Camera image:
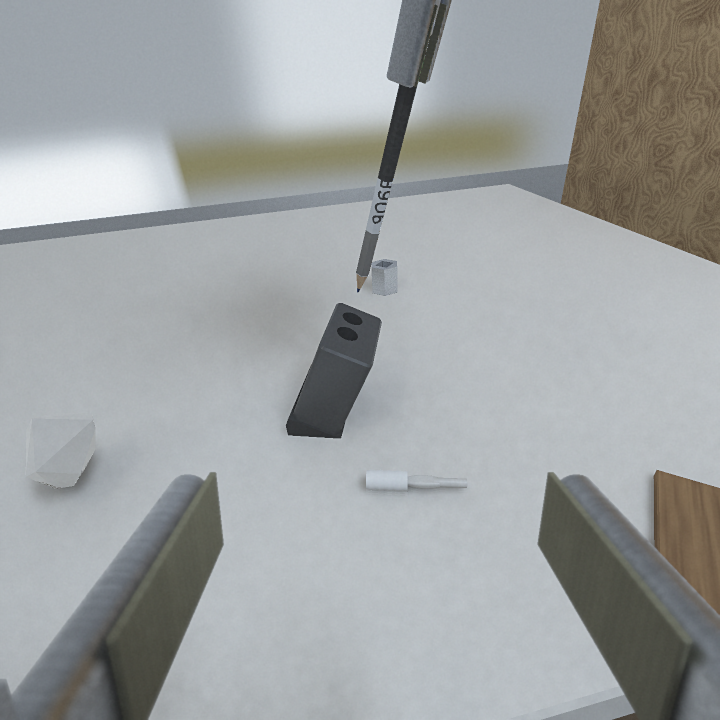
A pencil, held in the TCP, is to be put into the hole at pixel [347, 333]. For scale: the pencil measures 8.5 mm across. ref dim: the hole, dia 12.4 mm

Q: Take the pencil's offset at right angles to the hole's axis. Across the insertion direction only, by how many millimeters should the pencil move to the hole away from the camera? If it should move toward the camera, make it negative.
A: -33 mm
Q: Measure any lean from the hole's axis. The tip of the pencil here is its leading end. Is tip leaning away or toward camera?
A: away
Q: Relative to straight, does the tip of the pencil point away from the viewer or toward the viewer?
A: away
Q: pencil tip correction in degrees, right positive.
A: -7
